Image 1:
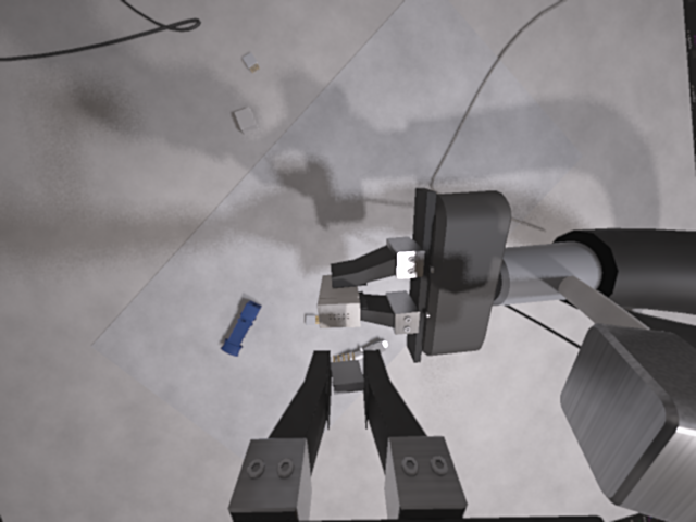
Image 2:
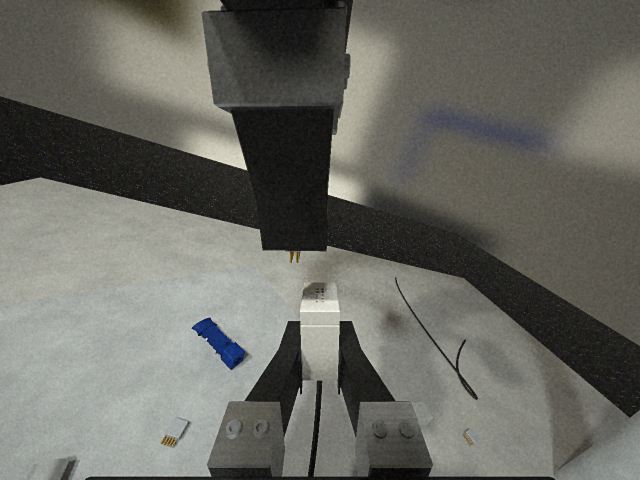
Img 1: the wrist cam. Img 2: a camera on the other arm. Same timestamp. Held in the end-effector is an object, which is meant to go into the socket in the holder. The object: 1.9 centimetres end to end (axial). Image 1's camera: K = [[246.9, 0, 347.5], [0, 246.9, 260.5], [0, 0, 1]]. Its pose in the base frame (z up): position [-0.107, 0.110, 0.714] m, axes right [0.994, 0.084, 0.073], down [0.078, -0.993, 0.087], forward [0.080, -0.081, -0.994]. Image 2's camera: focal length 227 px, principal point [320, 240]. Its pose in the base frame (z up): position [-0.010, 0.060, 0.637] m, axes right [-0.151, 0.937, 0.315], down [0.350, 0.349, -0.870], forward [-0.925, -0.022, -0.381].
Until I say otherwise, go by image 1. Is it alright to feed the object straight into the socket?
No. Swing the object's back end 8 deg left, pivoting on its leading end. Roll it 2 deg counterclockwise, as seen from its back end. Move the object 2.7 mm left and 10.0 mm toward the camera. Then guide it straight in.

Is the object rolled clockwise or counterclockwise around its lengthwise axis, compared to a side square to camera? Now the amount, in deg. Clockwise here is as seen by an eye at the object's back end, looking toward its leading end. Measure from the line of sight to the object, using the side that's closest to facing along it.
clockwise, 7 deg
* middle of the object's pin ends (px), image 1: [343, 356]
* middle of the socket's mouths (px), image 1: [339, 316]
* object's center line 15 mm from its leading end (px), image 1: [347, 380]
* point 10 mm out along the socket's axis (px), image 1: [338, 327]
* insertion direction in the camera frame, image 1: [-0.01, -0.40, 0.92]
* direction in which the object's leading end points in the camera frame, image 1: [-0.15, -0.38, 0.91]
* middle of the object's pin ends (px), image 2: [295, 255]
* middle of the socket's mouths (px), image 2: [320, 294]
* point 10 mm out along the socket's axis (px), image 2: [320, 275]
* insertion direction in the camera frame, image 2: [0.00, 0.95, 0.32]
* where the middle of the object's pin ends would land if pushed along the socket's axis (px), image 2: [297, 297]
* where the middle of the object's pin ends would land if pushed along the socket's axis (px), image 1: [343, 330]

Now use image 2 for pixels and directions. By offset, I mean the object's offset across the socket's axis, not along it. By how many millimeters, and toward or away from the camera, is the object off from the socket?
1.4 mm toward the camera.

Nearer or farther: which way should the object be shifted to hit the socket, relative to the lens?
Farther
